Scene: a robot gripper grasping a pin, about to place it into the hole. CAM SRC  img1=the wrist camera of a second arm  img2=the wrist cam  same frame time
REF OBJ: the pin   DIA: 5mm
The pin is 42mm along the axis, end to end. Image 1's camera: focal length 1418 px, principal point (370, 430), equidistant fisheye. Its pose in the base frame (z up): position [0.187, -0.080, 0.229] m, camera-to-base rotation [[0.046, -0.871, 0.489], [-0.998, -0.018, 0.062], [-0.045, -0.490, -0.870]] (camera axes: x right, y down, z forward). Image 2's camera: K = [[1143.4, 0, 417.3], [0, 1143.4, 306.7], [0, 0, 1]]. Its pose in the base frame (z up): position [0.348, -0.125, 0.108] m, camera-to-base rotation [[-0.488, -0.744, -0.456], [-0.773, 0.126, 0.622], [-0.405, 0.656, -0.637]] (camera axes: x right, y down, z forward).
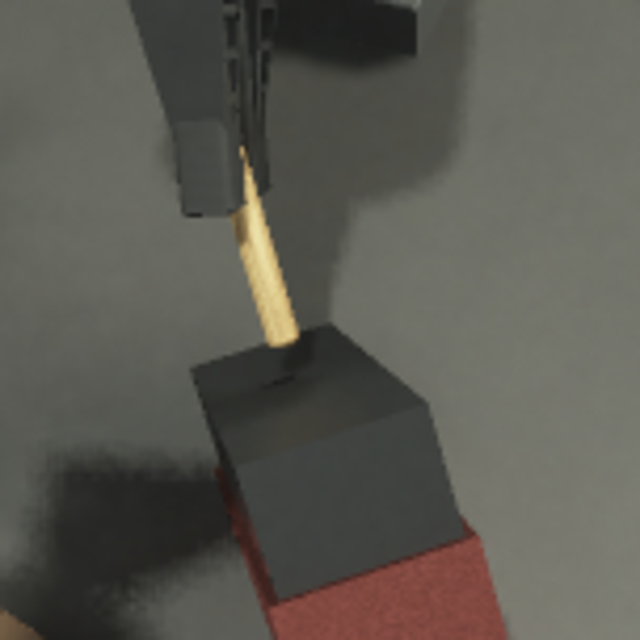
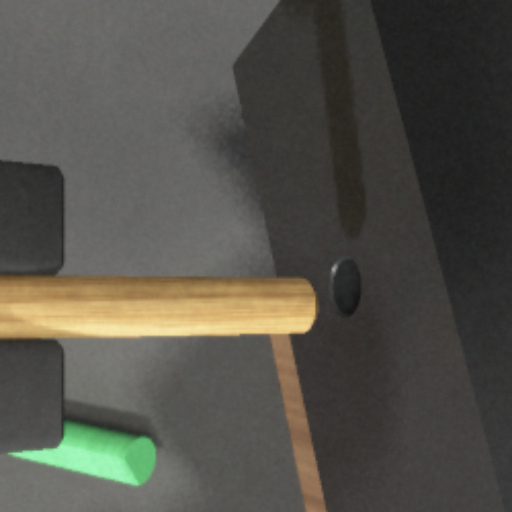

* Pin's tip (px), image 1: (284, 344)
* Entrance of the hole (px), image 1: (278, 381)
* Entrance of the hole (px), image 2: (344, 286)
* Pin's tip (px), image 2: (309, 305)
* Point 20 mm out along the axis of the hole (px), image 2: (148, 284)
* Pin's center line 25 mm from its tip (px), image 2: (33, 306)
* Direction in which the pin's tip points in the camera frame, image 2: [0.81, 0.00, 0.58]
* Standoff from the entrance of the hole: 6.0 mm
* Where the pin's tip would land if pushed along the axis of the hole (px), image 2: (364, 305)
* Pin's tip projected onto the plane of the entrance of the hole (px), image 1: (295, 379)
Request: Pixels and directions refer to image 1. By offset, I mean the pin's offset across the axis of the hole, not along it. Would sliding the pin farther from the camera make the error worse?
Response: No
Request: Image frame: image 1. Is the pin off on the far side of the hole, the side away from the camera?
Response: No
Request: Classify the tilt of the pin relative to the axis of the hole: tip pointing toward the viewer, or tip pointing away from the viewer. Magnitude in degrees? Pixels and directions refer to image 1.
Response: 0°
